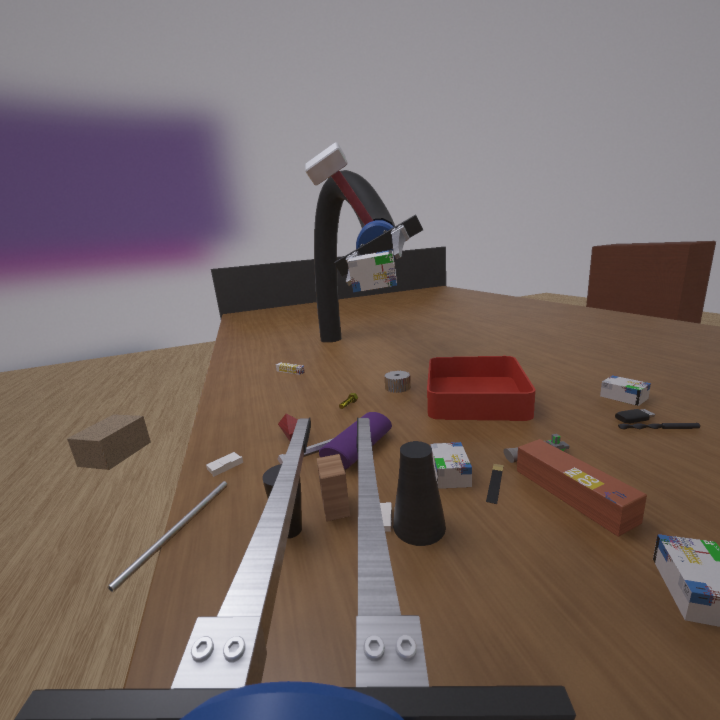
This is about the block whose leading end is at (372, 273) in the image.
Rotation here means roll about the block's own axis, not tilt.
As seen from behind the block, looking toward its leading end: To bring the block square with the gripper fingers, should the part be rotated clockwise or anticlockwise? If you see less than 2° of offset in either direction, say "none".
Clockwise

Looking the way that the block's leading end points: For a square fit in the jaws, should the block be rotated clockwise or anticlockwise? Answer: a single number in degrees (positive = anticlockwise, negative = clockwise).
-19.6

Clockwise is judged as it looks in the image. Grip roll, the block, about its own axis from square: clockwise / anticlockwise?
Clockwise
